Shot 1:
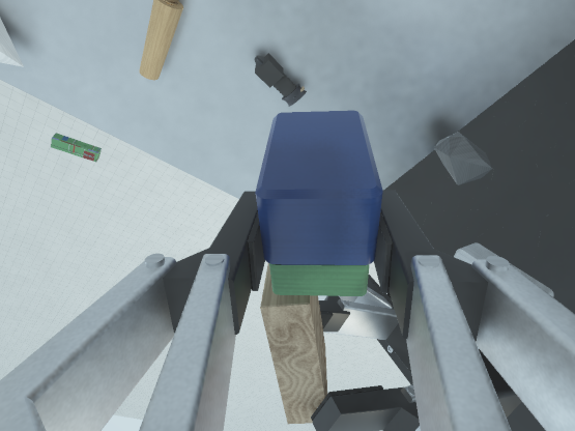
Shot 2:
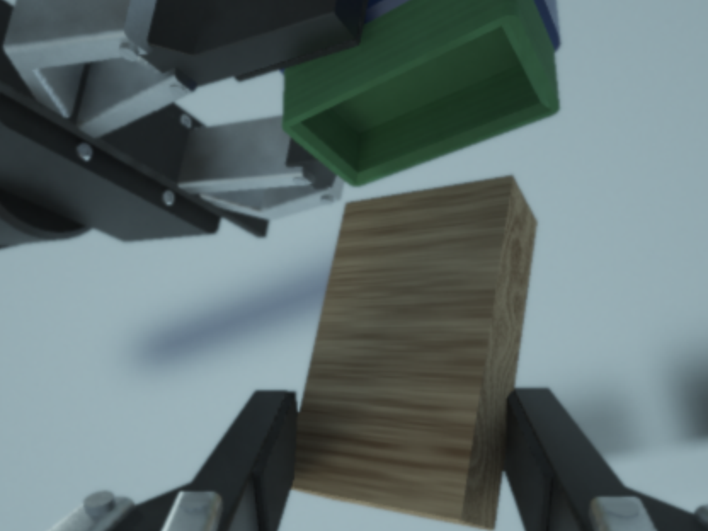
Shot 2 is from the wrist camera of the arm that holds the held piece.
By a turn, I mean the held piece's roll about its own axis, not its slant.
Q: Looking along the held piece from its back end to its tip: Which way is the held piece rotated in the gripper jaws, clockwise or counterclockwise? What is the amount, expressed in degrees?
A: Counterclockwise, 27°
